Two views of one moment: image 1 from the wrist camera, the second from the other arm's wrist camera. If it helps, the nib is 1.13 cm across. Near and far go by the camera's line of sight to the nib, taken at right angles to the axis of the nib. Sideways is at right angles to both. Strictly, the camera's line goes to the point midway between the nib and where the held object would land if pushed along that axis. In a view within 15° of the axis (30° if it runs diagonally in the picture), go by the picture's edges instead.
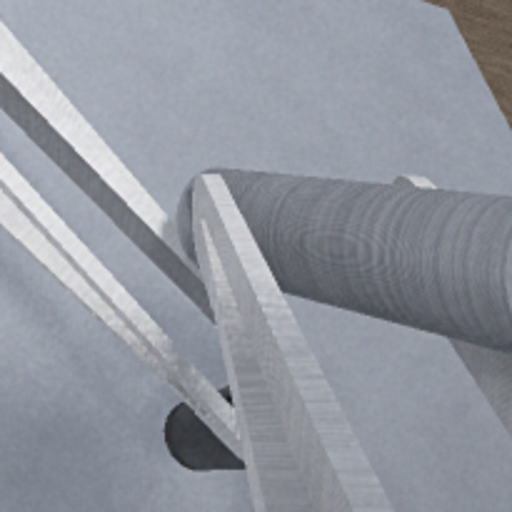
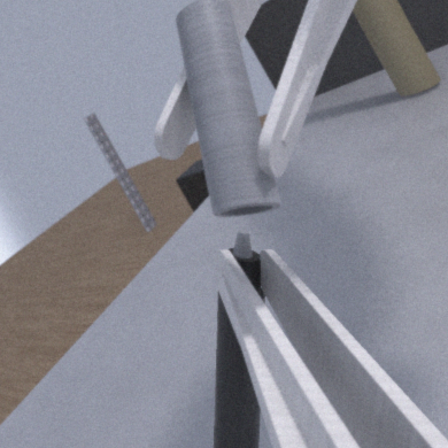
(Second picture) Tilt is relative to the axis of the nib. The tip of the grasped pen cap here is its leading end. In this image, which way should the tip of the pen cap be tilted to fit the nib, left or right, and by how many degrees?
Left, 14 degrees
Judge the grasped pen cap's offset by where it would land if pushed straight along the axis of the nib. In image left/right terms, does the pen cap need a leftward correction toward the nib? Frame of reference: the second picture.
Yes
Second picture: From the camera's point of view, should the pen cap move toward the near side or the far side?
Toward the far side.
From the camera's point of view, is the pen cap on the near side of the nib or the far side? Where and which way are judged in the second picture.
The near side.
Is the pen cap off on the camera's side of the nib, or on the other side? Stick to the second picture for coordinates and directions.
the camera's side
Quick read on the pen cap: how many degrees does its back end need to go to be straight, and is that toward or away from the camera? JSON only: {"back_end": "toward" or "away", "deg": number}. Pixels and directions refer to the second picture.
{"back_end": "toward", "deg": 26}
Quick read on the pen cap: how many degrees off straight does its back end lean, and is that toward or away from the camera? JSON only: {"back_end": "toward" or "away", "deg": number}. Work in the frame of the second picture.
{"back_end": "away", "deg": 26}
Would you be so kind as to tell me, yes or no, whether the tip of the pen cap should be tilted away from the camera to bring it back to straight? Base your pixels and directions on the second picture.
Yes
